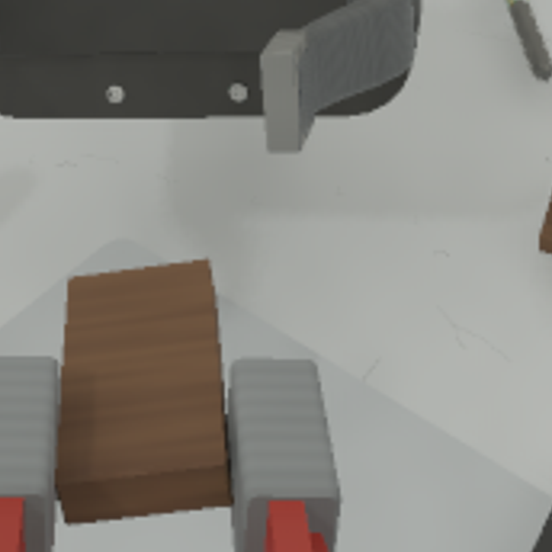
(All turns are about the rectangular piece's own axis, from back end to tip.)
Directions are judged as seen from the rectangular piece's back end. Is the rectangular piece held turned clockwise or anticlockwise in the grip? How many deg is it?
anticlockwise, 10.5°
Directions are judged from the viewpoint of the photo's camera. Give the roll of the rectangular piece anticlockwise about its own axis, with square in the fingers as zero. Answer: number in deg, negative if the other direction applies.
10.5
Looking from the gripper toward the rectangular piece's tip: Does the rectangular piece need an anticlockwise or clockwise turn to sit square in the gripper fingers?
clockwise
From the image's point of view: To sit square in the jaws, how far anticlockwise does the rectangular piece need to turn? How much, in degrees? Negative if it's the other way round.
-10.5
